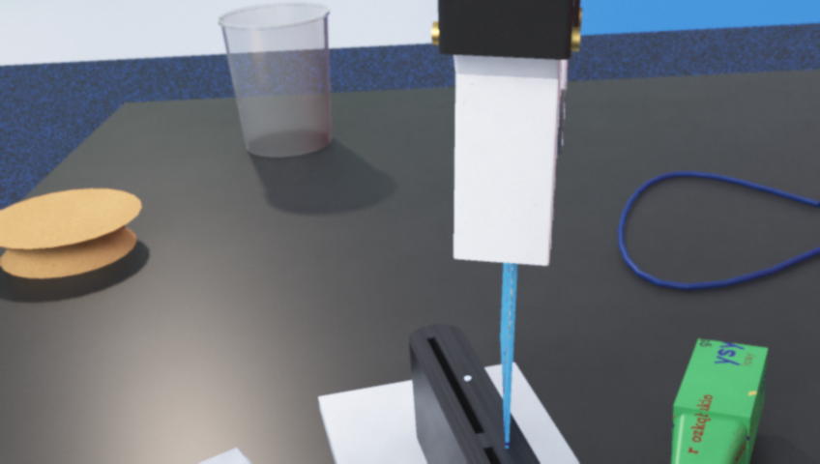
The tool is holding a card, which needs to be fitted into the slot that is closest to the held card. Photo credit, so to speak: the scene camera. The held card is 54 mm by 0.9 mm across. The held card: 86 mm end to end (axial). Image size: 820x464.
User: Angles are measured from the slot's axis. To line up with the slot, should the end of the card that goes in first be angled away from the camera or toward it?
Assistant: toward
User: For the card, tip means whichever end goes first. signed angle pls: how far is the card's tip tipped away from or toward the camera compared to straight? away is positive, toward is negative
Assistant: +3°
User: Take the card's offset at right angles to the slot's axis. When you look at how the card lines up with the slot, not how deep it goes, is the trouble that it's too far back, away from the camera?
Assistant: No
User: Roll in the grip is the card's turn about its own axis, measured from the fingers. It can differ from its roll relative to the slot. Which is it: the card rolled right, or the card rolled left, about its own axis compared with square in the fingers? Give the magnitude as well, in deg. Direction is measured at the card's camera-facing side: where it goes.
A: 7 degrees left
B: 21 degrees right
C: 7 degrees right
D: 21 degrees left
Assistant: C
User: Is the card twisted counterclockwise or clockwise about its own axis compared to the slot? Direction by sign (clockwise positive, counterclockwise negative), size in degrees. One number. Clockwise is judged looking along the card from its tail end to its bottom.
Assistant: 16
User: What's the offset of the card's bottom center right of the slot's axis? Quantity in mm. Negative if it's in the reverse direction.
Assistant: 14.3
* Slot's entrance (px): (453, 381)
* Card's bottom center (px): (504, 388)
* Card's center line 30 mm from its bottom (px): (508, 296)
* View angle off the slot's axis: 59 degrees
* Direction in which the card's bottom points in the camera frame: [0.00, 0.89, 0.45]
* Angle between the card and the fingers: 0 degrees
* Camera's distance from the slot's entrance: 31.7 cm
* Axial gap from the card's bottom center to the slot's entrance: 1.7 mm
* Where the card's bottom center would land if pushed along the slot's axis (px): (504, 394)
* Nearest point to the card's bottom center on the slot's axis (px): (453, 376)
